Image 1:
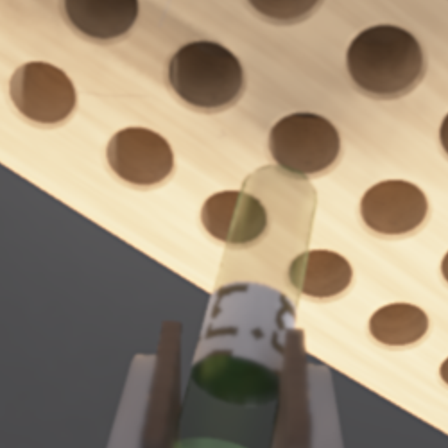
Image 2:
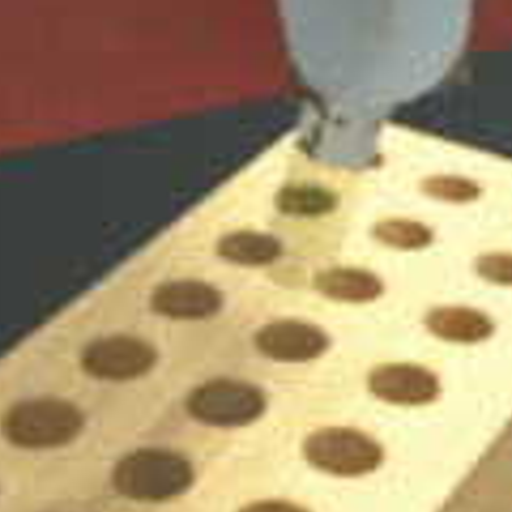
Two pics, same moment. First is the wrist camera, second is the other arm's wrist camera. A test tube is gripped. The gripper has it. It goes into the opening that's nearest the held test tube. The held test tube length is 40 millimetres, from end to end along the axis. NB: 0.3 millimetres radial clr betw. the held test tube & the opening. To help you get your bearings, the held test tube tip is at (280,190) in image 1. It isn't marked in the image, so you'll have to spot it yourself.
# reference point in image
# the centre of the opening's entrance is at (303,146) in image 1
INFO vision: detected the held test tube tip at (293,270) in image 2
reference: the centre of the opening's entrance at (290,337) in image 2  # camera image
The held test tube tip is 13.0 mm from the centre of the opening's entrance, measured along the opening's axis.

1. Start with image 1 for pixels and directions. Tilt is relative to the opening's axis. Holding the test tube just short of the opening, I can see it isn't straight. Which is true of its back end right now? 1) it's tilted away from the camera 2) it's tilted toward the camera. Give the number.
1
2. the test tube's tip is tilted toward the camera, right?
yes
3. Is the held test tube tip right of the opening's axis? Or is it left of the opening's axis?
left
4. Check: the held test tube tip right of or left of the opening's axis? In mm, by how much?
left, 3 mm
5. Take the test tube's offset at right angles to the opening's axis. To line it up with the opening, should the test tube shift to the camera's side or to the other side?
the other side
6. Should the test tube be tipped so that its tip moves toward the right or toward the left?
Its tip should move toward the left.
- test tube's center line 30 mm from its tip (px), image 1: (236,381)
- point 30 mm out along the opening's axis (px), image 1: (293,280)
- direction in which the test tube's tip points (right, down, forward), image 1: [0.19, -0.72, 0.67]
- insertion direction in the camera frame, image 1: [0.11, -0.60, 0.80]
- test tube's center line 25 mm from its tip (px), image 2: (345,114)
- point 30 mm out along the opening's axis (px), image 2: (308,150)
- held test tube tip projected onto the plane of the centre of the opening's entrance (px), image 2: (286,348)
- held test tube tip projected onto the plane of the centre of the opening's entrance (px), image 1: (285,139)
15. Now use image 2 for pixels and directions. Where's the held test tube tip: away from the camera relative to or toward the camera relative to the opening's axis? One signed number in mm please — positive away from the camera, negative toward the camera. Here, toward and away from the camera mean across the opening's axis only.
-3
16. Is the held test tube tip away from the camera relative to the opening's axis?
no
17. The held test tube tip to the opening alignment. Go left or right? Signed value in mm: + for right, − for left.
0
